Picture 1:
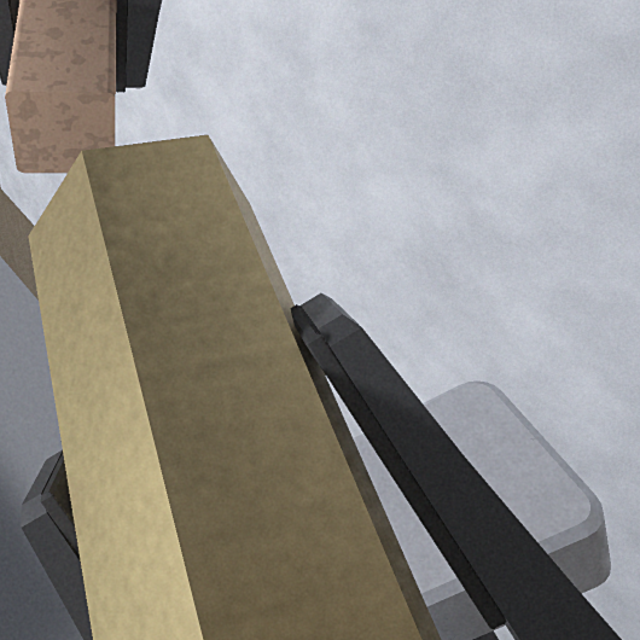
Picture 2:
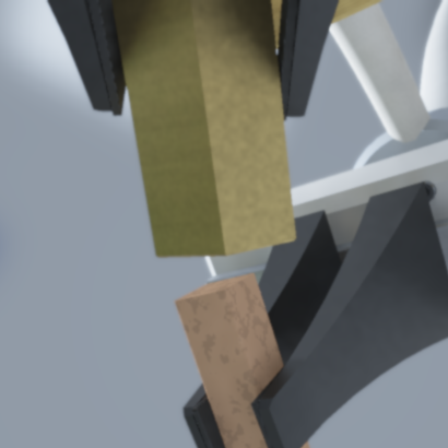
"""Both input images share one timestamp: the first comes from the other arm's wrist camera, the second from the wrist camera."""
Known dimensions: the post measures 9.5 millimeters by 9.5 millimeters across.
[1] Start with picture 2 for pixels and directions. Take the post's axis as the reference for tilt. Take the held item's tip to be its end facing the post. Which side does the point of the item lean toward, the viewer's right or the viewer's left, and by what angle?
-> The viewer's left, 10°

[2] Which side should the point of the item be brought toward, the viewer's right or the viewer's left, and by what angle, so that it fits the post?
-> The viewer's right, 10°

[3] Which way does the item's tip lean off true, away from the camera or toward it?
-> Away

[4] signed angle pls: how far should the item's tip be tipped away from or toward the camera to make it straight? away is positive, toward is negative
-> -6°

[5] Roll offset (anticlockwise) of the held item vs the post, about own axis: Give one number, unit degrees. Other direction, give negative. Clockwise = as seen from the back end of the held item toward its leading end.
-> 0

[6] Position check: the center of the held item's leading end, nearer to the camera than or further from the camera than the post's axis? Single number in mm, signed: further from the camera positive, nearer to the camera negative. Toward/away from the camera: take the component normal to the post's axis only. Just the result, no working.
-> -7.5
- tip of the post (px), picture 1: [63, 135]
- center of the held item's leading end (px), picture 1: [141, 217]
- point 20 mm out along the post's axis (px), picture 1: [49, 318]
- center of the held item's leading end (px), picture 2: [226, 243]
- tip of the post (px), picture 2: [214, 286]
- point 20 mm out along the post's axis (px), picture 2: [170, 155]
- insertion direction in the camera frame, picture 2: [0.30, 0.93, 0.19]
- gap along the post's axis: 6.1 mm
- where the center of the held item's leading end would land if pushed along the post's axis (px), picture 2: [240, 285]
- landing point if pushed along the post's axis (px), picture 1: [140, 170]

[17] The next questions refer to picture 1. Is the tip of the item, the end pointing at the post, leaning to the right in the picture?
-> No

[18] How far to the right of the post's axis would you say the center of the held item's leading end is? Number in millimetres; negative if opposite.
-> 7.3
